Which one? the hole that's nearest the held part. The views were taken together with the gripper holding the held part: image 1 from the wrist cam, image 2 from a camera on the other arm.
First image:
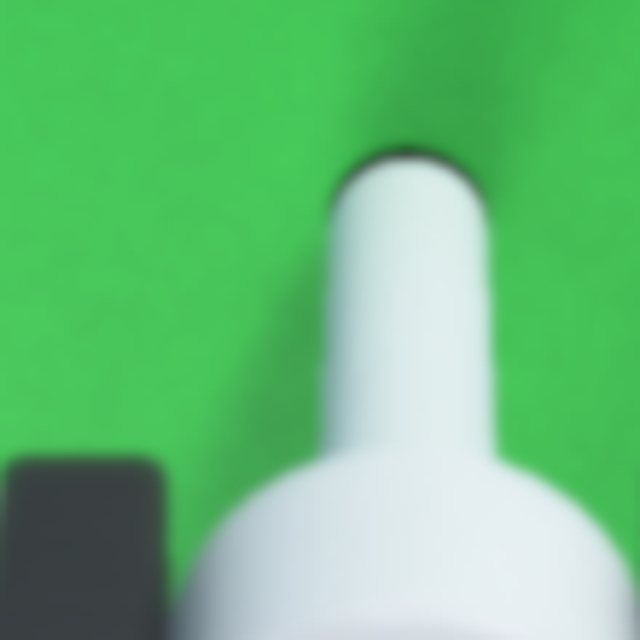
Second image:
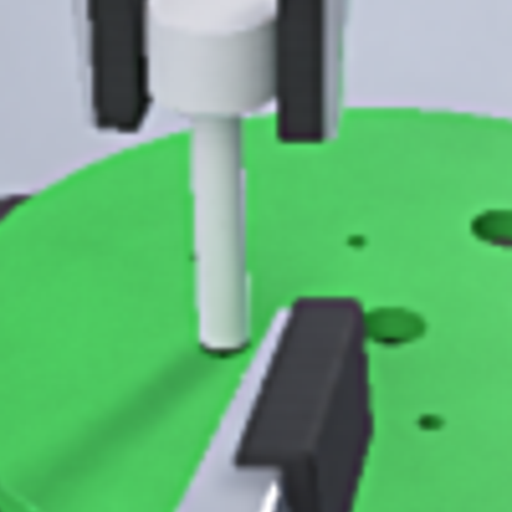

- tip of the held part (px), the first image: (407, 233)
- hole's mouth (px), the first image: (407, 221)
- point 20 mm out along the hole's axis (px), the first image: (407, 390)
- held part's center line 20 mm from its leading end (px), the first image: (407, 420)
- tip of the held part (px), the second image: (224, 334)
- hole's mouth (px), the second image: (224, 343)
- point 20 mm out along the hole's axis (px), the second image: (221, 224)
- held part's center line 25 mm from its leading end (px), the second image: (218, 187)
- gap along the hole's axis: 0.14 cm
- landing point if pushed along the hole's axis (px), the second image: (224, 343)
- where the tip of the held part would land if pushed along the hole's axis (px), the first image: (407, 222)

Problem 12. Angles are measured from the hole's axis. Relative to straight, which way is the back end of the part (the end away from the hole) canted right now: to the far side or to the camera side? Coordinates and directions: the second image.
Camera side

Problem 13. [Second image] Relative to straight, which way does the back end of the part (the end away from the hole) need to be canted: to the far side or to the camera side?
Far side

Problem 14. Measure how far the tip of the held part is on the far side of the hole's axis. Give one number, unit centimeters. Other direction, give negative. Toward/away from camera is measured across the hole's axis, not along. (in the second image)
0.00
